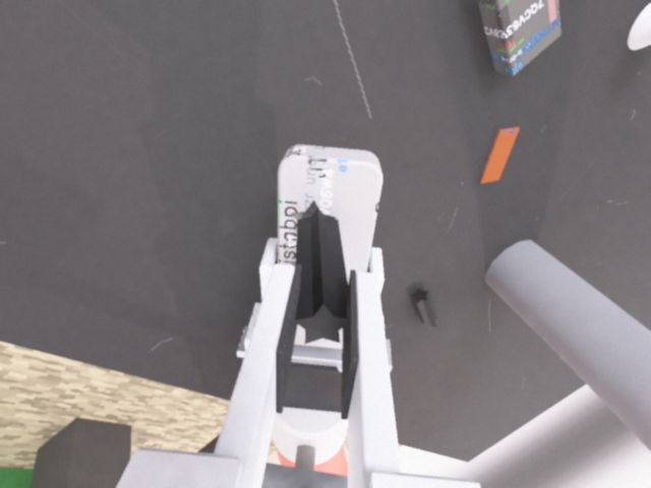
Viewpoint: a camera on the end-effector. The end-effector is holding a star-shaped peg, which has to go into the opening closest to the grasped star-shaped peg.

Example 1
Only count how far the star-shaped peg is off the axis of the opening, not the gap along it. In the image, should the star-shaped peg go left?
Yes
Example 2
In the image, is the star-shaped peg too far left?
No
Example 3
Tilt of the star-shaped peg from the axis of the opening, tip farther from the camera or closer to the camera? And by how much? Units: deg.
Closer, 2°
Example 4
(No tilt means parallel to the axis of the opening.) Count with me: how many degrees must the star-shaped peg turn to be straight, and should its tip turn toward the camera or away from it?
2 degrees, away from the camera.
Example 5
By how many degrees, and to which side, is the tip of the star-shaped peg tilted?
6° to the left
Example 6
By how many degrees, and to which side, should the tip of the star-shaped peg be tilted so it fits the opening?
6° to the right
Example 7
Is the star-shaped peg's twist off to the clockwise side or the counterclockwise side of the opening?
counterclockwise
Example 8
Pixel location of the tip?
[317, 225]
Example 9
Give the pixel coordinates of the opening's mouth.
[312, 222]
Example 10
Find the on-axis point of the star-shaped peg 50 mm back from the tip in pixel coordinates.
[322, 309]
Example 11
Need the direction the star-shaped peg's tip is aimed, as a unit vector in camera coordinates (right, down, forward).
[-0.05, -0.56, 0.83]
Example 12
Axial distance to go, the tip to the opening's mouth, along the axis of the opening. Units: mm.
2.2 mm
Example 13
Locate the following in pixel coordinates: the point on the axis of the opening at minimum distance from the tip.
[312, 224]
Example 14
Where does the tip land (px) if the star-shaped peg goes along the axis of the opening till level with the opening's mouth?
[318, 222]
